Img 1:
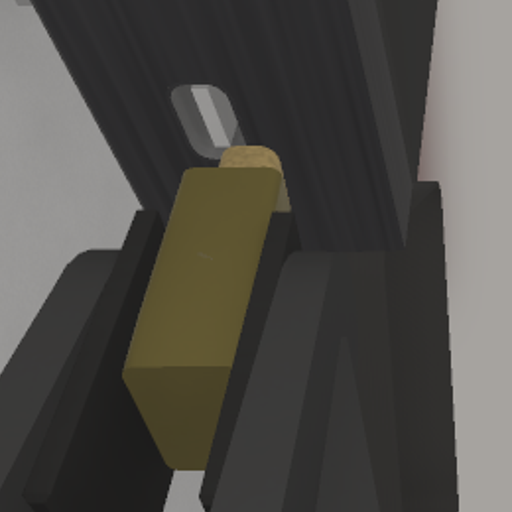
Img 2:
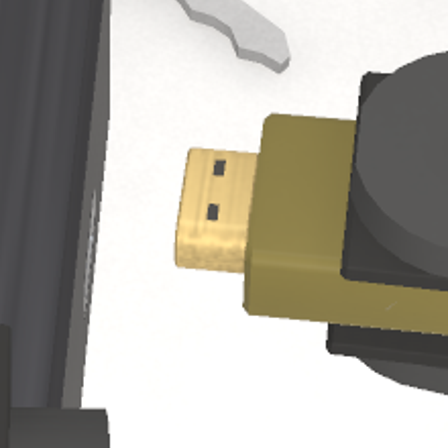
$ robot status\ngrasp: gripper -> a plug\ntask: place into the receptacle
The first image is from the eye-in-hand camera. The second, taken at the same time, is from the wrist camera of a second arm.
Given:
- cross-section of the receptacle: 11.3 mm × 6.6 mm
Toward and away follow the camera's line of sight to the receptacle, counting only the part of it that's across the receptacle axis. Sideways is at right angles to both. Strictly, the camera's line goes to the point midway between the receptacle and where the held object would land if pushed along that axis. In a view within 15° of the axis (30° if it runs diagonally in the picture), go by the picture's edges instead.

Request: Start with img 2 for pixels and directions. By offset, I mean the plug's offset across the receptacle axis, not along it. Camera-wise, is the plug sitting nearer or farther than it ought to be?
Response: nearer

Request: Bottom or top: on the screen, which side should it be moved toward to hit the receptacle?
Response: bottom

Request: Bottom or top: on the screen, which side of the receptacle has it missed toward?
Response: top

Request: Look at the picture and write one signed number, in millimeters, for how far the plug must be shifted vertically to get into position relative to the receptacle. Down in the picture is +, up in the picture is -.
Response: +5 mm

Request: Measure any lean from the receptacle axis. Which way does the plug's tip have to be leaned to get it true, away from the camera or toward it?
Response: Toward
